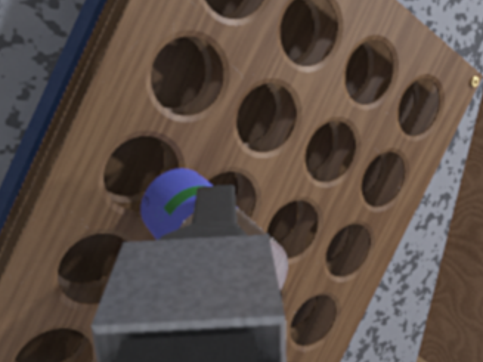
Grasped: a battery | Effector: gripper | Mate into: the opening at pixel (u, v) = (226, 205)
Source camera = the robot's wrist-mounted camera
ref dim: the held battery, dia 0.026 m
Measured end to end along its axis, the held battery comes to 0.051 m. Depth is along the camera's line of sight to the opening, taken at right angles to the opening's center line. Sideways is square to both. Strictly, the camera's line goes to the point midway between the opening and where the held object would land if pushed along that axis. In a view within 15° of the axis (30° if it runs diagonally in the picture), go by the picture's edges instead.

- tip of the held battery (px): (175, 202)
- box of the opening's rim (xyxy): [194, 172, 257, 238]
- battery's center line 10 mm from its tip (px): (187, 215)
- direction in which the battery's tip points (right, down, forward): [-0.49, -0.36, 0.80]
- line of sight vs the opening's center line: 35.4°
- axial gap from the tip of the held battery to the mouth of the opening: 1.4 mm
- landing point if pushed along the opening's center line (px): (174, 200)
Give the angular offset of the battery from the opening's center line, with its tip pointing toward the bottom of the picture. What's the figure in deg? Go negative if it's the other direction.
-2.8
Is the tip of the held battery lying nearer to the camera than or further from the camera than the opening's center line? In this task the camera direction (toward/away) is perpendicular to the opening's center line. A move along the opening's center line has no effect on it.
nearer
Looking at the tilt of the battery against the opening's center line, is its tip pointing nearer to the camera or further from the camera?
nearer
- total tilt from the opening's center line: 6.3°
